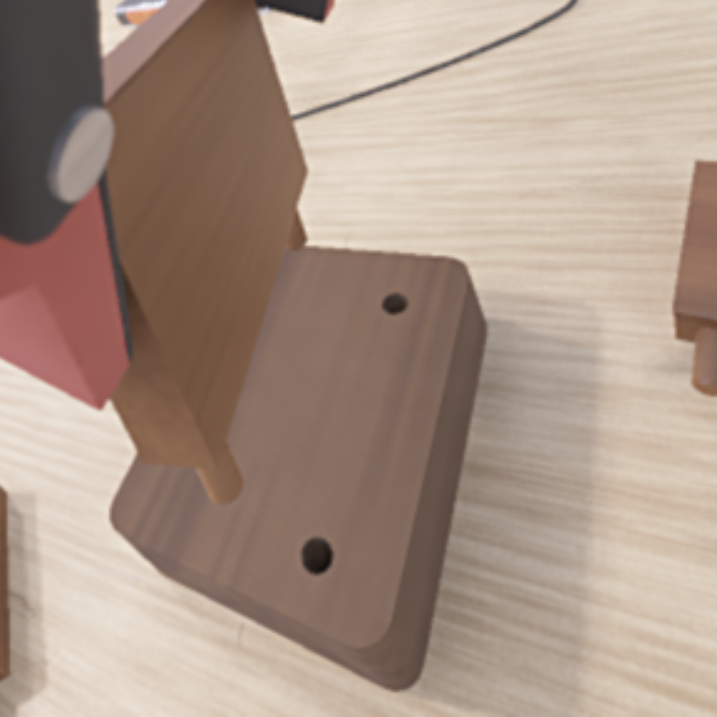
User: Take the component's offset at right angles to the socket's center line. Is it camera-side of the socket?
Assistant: Yes.
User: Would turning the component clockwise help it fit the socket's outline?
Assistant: Yes.
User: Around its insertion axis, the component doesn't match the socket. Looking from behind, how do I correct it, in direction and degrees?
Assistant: Clockwise by 14°
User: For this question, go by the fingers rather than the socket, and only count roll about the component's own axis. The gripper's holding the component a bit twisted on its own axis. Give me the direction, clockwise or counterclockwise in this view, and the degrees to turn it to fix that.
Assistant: Clockwise, 13°
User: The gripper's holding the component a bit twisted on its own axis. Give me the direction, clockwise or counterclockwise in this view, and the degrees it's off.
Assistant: Counterclockwise, 13°
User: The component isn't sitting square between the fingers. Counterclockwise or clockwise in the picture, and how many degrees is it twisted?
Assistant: Counterclockwise, 13°
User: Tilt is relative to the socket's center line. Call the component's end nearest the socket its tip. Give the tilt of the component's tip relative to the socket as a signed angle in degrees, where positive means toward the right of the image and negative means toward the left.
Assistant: -8°
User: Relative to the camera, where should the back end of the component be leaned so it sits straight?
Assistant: Toward the camera
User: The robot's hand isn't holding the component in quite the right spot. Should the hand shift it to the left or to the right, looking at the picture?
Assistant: It should shift it to the right.
